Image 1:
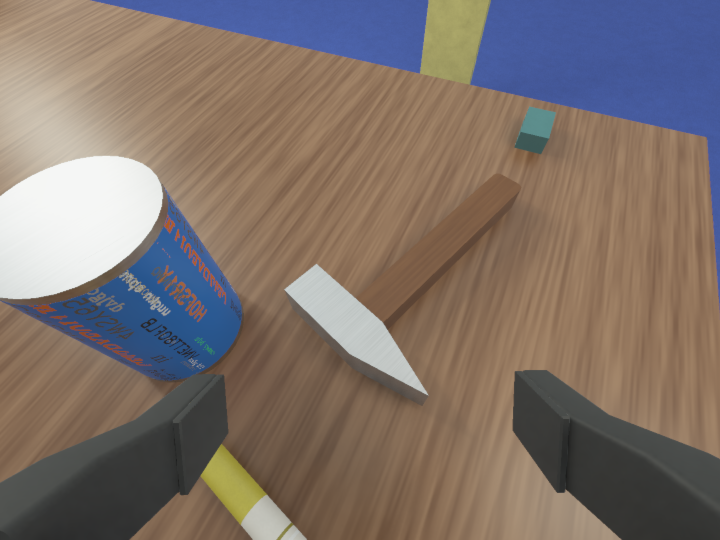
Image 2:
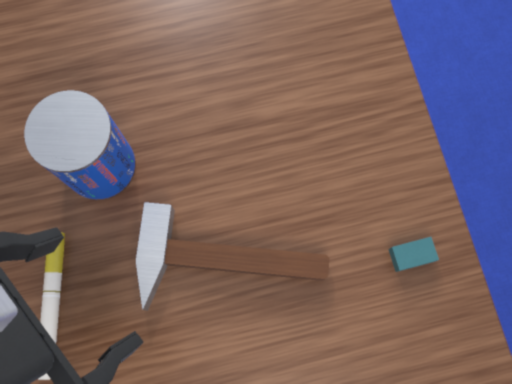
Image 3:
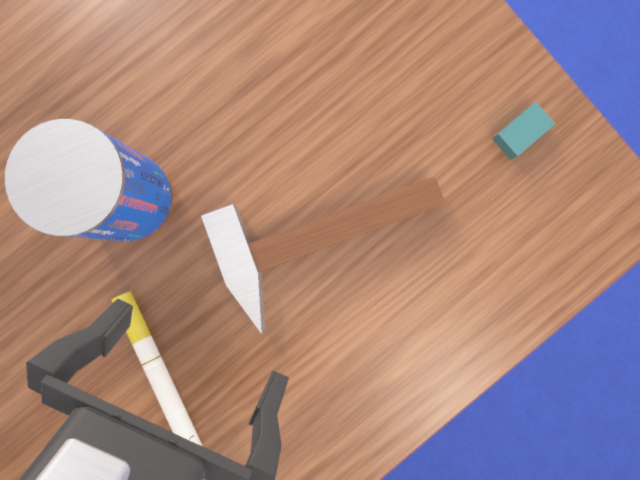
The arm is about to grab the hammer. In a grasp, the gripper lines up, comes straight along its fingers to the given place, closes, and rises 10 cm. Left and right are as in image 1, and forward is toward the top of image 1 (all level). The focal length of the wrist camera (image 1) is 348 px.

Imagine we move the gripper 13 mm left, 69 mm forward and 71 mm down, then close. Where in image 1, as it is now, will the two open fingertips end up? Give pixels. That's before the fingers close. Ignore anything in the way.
(267, 313) and (427, 311)

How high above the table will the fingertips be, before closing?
14 mm

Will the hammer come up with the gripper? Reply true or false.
false
